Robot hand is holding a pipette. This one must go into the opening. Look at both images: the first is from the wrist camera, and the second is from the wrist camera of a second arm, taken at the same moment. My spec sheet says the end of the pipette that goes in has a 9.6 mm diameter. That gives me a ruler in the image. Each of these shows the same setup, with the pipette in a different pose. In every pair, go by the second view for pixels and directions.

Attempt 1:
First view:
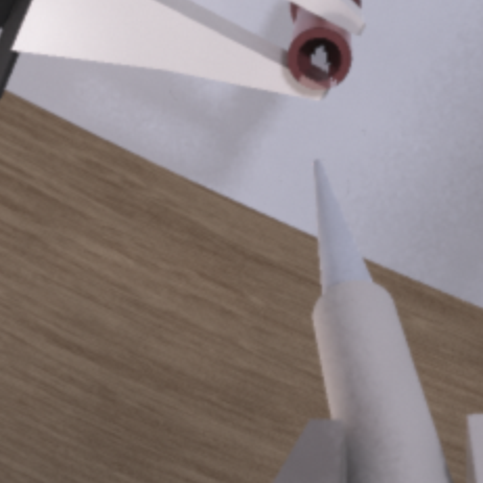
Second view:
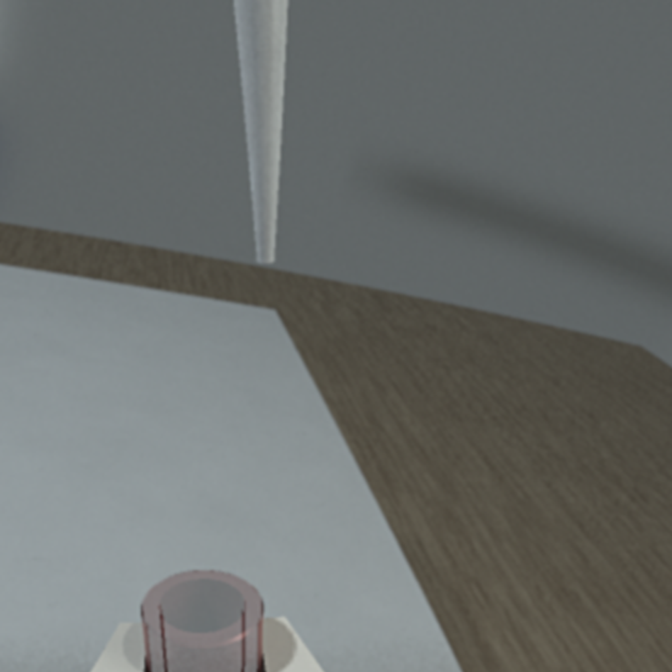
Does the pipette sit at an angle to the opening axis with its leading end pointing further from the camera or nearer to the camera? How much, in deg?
9° nearer

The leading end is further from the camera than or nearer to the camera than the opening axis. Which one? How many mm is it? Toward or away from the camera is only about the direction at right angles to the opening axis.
6.3 mm further
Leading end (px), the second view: (265, 262)
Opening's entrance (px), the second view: (202, 604)
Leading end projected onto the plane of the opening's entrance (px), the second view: (262, 577)
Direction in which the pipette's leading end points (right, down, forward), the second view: [0.02, 0.98, 0.18]
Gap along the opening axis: 46.2 mm

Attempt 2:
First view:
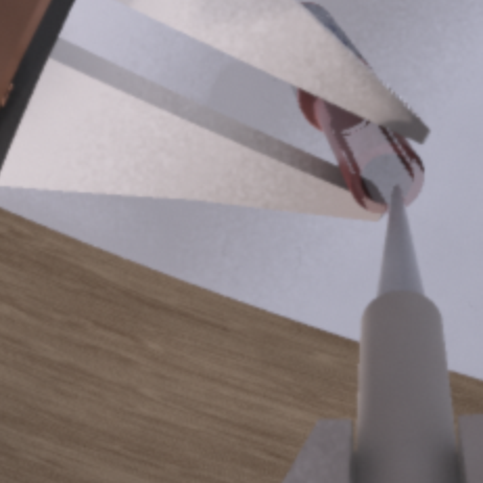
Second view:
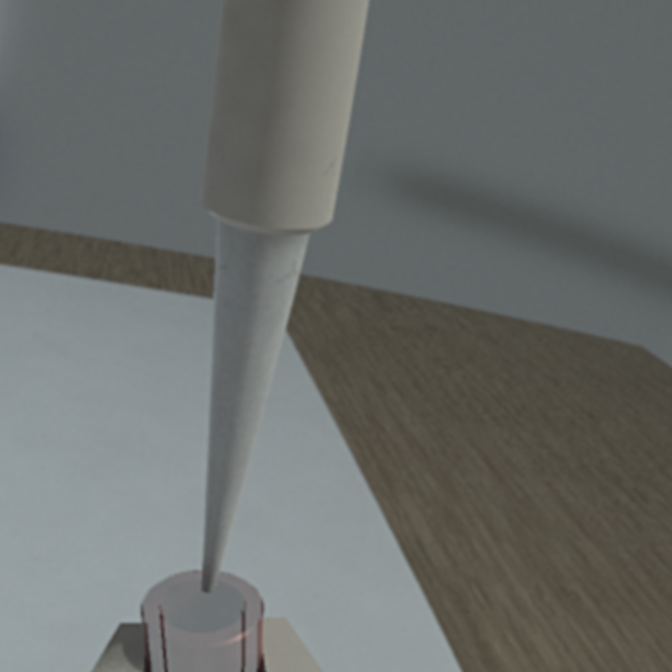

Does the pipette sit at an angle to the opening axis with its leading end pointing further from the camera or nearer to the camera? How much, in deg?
10° further

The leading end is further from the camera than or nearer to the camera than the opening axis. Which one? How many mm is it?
2.8 mm further
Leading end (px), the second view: (207, 588)
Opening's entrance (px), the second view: (202, 604)
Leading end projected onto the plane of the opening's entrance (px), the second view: (208, 591)
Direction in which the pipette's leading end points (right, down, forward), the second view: [-0.11, 0.87, 0.48]
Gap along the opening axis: 0.7 mm

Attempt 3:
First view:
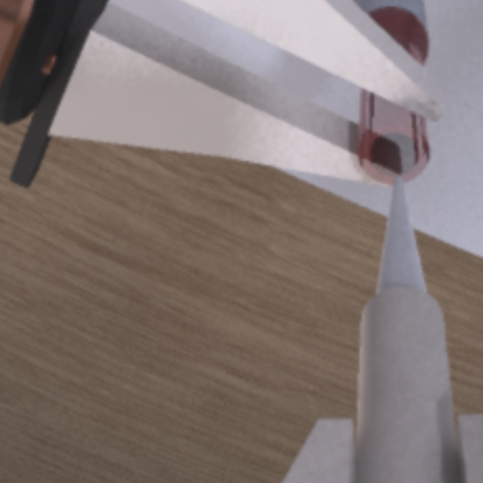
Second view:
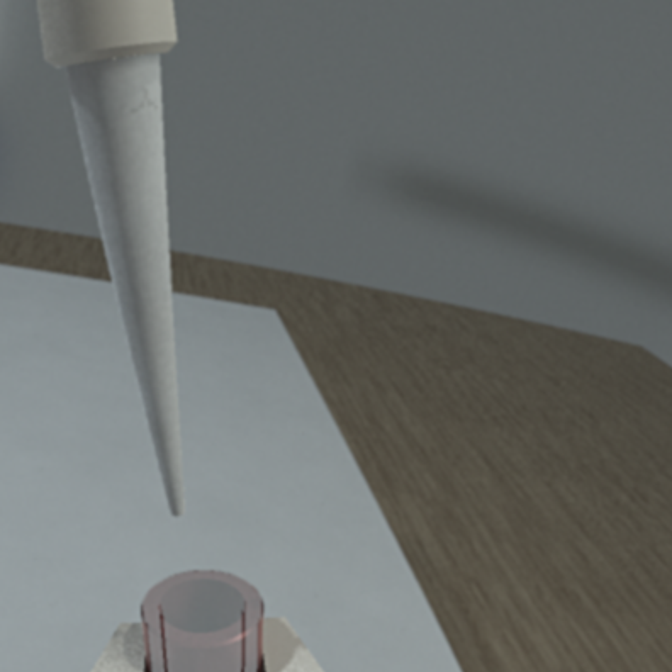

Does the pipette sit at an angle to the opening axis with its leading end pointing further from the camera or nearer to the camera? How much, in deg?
4° further

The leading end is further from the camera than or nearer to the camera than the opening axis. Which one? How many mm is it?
0.7 mm nearer
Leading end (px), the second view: (177, 511)
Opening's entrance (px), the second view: (202, 604)
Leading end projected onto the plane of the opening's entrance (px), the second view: (183, 608)
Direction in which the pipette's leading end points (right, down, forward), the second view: [0.10, 0.91, 0.39]
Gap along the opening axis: 16.1 mm

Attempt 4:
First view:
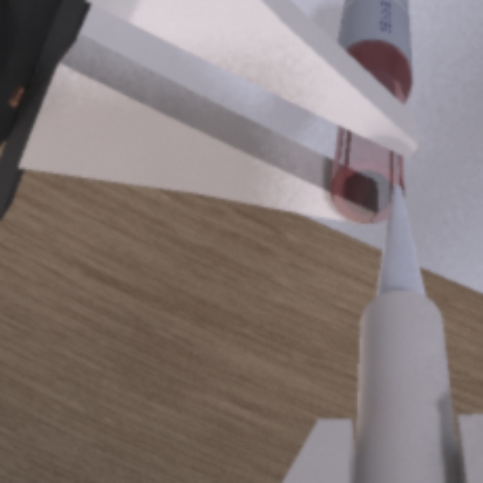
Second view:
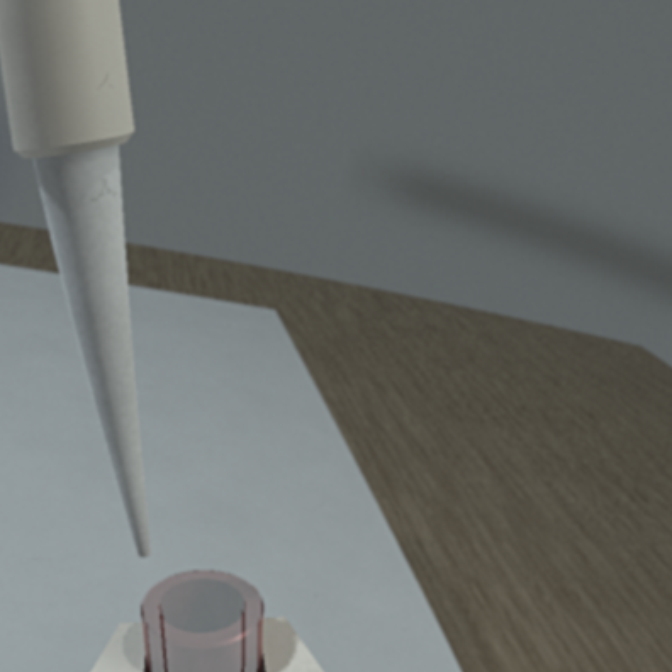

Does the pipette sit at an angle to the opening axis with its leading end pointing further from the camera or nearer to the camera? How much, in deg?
2° further

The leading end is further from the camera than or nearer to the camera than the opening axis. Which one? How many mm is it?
3.8 mm further
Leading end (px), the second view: (144, 553)
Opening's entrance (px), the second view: (202, 604)
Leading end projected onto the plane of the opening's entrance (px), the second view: (147, 591)
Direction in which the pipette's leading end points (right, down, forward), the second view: [0.10, 0.92, 0.37]
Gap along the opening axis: 6.8 mm
